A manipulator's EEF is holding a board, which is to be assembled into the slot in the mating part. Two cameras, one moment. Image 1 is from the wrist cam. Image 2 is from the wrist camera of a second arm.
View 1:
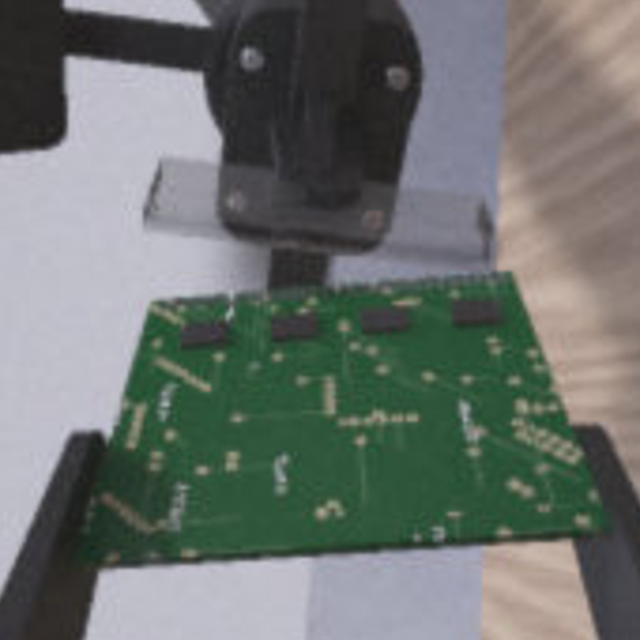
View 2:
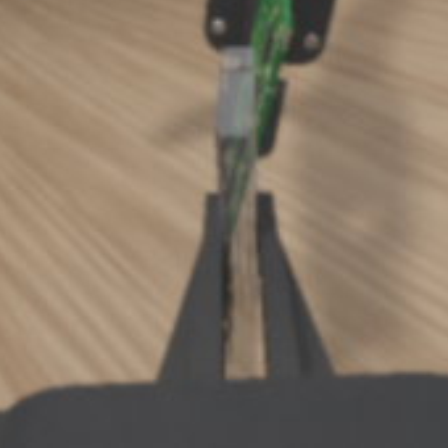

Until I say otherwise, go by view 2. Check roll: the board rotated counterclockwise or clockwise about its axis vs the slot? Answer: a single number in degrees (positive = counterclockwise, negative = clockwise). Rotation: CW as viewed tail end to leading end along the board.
13
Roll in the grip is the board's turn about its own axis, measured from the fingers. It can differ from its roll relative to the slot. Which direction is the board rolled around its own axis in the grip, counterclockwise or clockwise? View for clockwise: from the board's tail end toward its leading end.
Counterclockwise
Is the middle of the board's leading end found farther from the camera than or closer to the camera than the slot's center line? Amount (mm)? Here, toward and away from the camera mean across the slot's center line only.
1.2 mm farther
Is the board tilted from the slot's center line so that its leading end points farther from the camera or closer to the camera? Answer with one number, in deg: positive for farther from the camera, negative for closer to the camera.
0
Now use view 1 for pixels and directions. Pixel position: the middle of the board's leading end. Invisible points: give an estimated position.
(329,288)
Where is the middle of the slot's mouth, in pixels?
(323,240)
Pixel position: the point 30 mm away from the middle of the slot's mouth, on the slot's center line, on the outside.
(325,330)
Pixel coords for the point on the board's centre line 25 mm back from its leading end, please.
(332,376)
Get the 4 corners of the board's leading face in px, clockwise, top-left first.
(156,298), (505,270), (505,278), (158,306)
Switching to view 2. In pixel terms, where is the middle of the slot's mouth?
(243,188)
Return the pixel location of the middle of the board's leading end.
(253,150)
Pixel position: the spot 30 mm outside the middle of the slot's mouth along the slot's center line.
(246,104)
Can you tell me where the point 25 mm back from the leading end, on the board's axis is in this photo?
(255,88)
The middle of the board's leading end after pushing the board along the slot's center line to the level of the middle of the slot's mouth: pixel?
(253,193)
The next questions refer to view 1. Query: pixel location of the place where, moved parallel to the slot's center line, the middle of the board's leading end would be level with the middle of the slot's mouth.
(328,250)
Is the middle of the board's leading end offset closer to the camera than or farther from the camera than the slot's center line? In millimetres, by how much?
2.2 mm farther
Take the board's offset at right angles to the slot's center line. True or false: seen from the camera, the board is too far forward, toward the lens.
False
